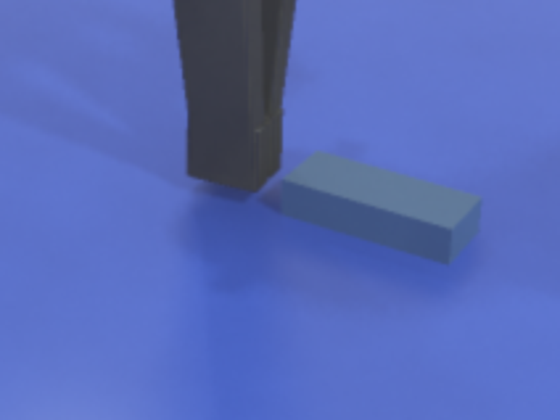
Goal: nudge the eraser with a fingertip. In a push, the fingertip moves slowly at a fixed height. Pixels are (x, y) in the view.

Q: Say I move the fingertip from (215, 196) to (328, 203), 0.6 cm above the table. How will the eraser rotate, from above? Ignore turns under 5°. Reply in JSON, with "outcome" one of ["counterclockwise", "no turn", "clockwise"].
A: {"outcome": "no turn"}
